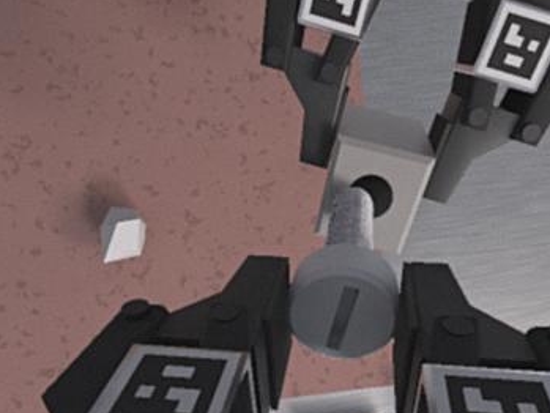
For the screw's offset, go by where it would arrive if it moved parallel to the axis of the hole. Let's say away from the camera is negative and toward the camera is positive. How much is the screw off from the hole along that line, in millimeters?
-3 mm
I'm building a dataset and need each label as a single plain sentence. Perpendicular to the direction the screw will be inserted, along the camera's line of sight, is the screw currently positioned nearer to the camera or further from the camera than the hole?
It is positioned further from the camera.
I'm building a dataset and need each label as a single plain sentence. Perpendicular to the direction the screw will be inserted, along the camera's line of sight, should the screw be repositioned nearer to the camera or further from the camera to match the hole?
It should be repositioned nearer to the camera.
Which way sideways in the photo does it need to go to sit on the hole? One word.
right
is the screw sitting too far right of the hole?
no
